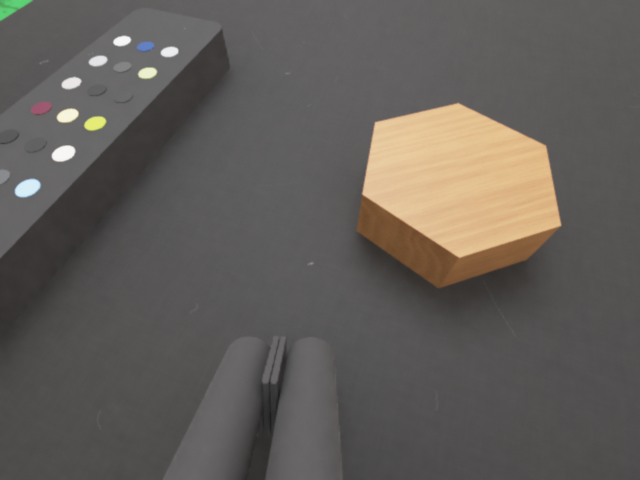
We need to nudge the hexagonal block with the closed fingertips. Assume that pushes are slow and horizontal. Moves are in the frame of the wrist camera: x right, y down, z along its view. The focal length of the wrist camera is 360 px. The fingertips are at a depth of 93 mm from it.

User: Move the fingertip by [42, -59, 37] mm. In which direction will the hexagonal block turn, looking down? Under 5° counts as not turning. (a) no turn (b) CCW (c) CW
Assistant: c

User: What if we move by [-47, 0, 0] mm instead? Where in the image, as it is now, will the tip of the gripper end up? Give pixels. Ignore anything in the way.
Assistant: [98, 358]
